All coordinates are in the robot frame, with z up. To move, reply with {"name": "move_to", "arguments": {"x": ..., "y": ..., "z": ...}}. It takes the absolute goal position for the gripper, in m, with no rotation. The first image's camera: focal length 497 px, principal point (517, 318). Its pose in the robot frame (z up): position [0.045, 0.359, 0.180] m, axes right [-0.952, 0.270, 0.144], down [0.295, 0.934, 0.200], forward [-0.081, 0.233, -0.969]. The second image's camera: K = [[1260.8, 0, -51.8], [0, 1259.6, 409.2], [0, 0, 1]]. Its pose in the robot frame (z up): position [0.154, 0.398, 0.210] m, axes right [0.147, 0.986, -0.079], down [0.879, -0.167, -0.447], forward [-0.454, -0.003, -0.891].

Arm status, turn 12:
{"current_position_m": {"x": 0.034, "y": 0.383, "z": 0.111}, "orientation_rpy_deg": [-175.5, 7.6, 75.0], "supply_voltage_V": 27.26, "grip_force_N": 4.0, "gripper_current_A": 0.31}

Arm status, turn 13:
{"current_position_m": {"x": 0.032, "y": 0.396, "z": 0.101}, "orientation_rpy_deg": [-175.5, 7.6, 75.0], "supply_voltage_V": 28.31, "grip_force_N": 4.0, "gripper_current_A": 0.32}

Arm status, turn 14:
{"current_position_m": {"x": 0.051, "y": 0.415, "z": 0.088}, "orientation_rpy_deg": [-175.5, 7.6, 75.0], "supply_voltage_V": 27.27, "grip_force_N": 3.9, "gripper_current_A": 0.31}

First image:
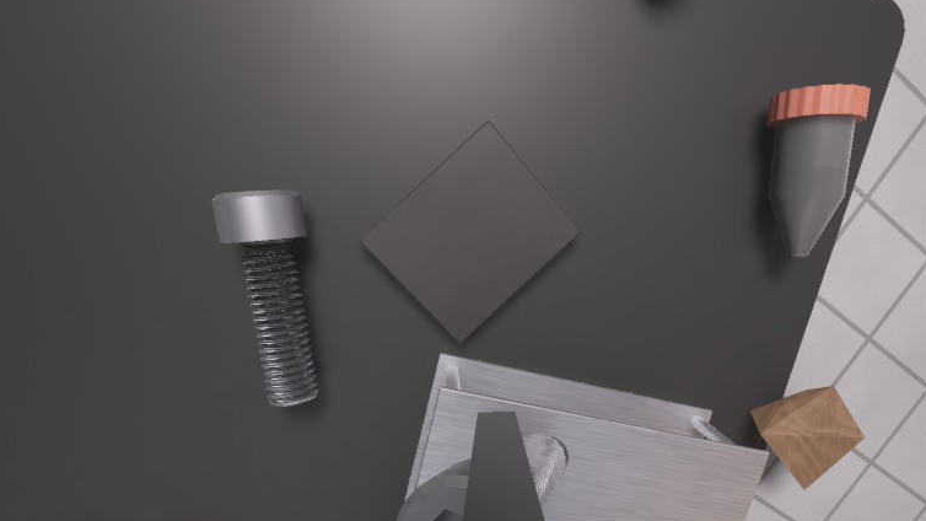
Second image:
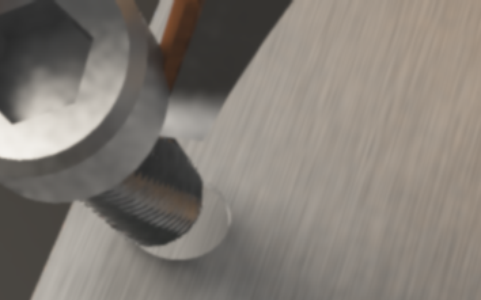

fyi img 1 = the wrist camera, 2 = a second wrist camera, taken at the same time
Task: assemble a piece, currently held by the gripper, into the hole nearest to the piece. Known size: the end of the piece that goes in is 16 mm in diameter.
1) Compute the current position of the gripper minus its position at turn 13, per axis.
{"x": 0.019, "y": 0.019, "z": -0.013}
